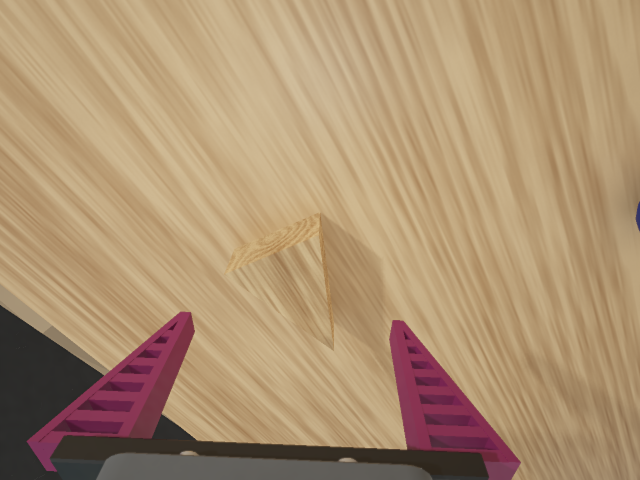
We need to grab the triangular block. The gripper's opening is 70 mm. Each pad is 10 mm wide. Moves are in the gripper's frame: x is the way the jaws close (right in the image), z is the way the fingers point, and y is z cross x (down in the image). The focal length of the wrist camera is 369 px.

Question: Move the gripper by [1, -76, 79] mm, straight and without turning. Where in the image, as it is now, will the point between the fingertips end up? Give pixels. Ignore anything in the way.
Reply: [308, 64]

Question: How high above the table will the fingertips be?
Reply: -25 mm

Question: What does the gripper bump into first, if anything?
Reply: The table

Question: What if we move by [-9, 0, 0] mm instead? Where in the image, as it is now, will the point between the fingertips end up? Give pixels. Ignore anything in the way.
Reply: [267, 325]

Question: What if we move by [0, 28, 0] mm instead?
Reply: [292, 377]
